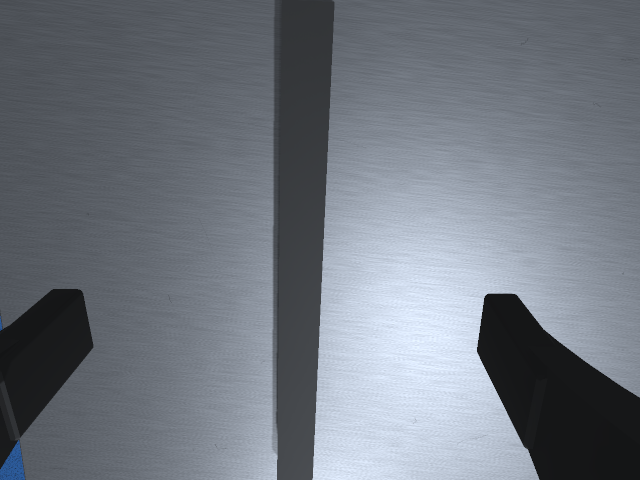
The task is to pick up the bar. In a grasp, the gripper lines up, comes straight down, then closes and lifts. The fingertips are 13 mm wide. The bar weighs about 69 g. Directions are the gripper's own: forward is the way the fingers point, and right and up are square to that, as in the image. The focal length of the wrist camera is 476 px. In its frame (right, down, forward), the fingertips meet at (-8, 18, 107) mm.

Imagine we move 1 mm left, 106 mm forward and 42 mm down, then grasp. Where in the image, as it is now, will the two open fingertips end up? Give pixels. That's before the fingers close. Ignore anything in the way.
(209, 280) and (398, 282)

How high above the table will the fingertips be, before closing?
21 mm

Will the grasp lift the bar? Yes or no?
No

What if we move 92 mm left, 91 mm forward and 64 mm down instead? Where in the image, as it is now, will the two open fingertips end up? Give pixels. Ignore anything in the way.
(8, 335) and (200, 338)
